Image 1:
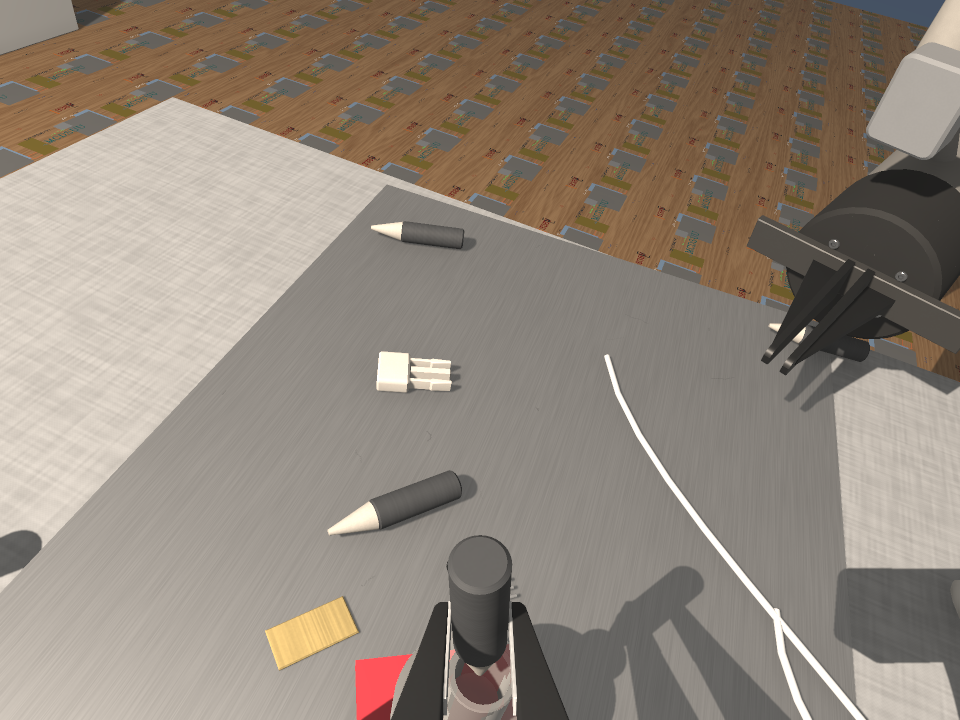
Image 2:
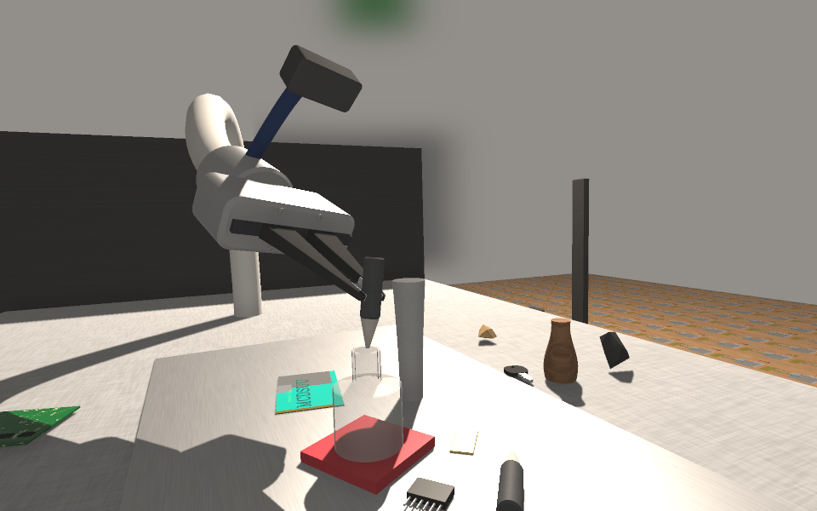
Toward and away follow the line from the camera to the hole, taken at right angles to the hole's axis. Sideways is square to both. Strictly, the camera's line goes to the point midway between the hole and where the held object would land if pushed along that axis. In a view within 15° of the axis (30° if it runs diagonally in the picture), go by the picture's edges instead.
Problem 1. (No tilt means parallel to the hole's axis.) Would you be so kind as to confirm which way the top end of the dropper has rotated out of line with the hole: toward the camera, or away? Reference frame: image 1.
Toward
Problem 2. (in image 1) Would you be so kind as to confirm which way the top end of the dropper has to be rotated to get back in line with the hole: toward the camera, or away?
Away
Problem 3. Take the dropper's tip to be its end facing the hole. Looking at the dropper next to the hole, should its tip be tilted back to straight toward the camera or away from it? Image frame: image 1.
Its tip should be tilted back toward the camera.
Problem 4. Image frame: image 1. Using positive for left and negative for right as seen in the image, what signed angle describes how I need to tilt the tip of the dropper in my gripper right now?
7.7°
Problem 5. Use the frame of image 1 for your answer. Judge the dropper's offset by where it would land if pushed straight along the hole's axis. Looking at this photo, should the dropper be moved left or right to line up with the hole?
It should be moved right.
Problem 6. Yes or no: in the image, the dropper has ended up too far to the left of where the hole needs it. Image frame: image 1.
Yes
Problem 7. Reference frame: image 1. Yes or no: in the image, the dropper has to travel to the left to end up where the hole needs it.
No
